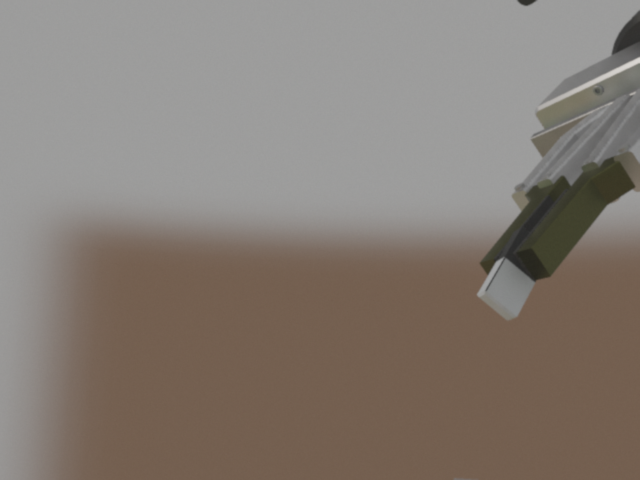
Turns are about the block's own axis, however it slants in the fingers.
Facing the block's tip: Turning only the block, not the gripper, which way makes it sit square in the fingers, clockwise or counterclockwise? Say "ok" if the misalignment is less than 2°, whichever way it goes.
clockwise
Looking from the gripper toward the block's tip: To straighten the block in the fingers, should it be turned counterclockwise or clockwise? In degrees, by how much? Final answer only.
counterclockwise, 13°
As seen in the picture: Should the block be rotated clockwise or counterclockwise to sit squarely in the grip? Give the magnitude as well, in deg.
clockwise, 13°
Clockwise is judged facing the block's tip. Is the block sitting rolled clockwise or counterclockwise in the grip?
counterclockwise
